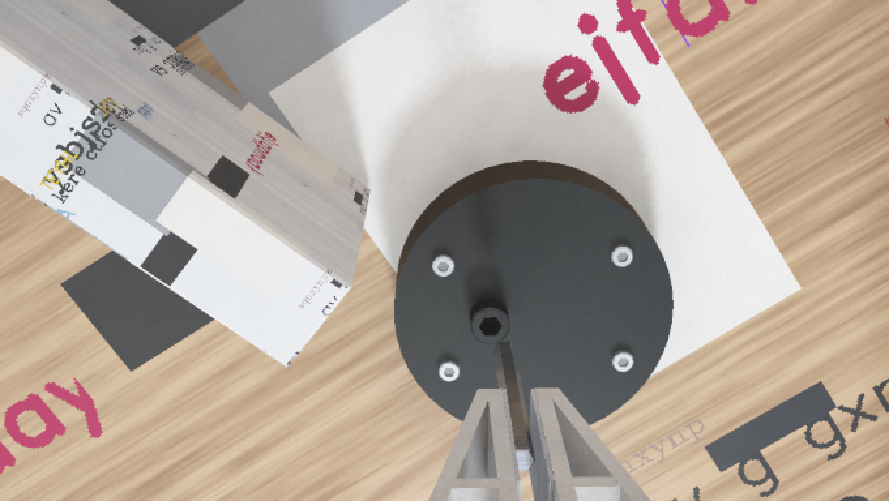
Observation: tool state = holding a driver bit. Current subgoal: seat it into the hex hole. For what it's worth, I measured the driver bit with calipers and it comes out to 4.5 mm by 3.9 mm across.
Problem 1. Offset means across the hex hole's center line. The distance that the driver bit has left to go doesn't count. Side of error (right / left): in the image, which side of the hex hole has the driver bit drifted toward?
Right
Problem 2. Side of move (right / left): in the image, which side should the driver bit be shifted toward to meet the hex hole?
Left
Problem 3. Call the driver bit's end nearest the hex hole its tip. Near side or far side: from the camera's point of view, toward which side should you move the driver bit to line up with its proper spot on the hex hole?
Near side
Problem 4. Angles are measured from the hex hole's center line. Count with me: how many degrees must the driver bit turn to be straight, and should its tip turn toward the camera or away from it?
2 degrees, toward the camera.
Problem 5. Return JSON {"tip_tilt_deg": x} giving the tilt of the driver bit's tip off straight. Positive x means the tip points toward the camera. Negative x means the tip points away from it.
{"tip_tilt_deg": -2}
